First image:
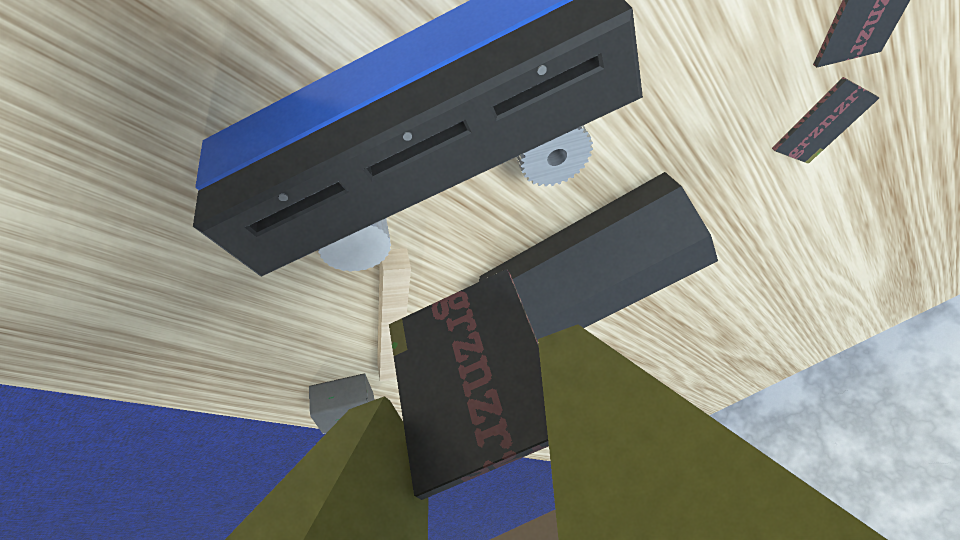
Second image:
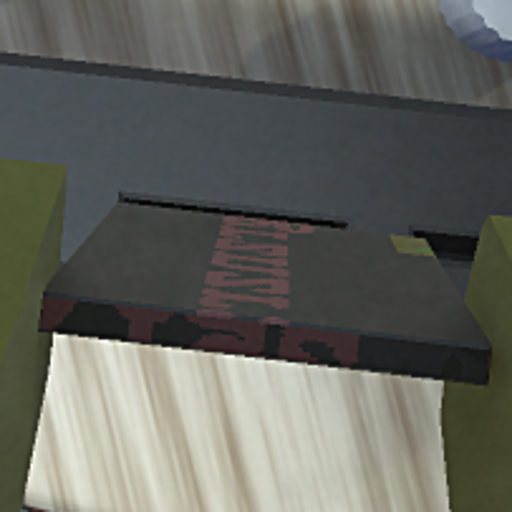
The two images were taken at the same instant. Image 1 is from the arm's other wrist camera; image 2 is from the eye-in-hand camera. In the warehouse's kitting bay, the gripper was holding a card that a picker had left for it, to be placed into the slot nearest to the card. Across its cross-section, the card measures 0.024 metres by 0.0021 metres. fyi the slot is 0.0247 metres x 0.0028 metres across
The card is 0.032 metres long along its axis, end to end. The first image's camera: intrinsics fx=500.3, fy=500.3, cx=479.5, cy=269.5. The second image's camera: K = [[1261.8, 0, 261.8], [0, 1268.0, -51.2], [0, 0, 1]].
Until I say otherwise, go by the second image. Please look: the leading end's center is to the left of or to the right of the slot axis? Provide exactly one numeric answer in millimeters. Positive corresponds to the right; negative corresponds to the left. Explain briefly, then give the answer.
Leading end at [269, 233], slot at [234, 223]
Gap along the axis ≈ 40.5 mm
Pushed straight in, it lands at [254, 207]
Its miss has a component of 19.7 px to the right
Scale that way ≈ 9.13 px/mm
Offset = 19.7 / 9.13 = 2.2 mm
Final answer: 2.2

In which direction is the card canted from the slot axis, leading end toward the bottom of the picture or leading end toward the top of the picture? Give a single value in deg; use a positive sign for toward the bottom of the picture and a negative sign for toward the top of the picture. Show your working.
Leading end at [269, 233]
30 mm back along its center line: [263, 330]
If it were straight, that would be at [291, 272]
The difference has a component of 58.2 px toward the bottom of the picture
At about 19.07 px/mm, that's 58.2 / 19.07 = 3.1 mm
Its rear end leans asin(3.1 / 30) = 6° that way, so its leading end points toward the top of the picture
Final answer: -6

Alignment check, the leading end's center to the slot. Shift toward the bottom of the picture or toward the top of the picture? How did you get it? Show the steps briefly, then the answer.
Leading end at [269, 233], slot at [234, 223]
Gap along the axis ≈ 40.5 mm
Pushed straight in, it lands at [254, 207]
Its miss has a component of 15.9 px toward the top of the picture
Scale that way ≈ 9.36 px/mm
Offset = 15.9 / 9.36 = 1.7 mm
Final answer: down
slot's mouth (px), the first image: [417, 151]
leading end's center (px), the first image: [449, 299]
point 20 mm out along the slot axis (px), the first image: [433, 211]
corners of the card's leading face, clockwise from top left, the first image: [388, 323], [506, 267], [510, 274], [394, 329]
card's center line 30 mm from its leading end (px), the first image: [490, 453]
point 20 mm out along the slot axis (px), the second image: [237, 236]
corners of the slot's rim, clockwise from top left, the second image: [124, 198], [348, 223], [345, 249], [121, 224]
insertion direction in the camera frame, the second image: [-0.03, 0.15, 0.99]
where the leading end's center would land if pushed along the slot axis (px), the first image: [413, 160]

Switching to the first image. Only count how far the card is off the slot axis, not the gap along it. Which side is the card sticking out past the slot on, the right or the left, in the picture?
left

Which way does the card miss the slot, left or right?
left

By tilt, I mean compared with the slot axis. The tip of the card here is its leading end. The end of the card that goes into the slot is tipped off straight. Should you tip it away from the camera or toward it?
toward

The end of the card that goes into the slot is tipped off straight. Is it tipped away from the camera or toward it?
away

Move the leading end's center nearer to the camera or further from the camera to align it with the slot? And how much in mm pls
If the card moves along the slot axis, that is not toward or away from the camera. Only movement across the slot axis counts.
nearer, 2.4 mm
